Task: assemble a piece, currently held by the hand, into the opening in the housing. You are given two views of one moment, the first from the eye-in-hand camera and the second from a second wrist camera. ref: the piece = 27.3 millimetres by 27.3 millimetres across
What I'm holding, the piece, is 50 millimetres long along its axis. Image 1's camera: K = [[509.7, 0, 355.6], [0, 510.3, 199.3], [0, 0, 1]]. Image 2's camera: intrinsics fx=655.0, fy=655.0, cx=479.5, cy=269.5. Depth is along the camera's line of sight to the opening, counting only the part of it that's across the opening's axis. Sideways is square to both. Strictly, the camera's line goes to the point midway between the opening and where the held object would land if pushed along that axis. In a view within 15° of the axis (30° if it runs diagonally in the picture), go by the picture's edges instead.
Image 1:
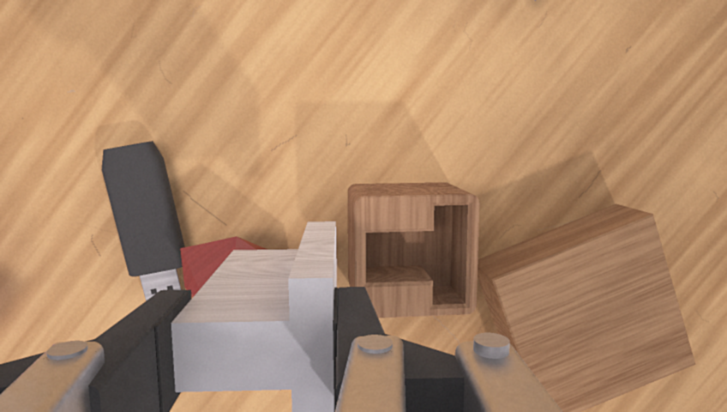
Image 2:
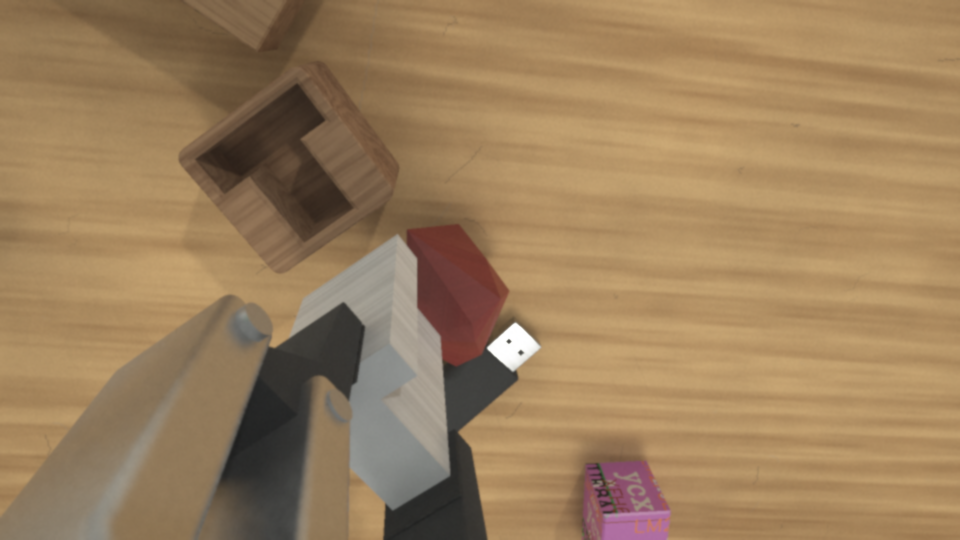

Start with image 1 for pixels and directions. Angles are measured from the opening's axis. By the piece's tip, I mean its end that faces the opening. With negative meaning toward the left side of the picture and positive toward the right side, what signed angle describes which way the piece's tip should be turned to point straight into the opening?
-3°
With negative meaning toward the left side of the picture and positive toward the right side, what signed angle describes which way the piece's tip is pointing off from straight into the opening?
+3°
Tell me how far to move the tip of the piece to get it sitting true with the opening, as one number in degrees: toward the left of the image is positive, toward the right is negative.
3°
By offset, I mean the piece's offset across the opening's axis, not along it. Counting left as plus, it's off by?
36 mm
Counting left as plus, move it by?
-36 mm
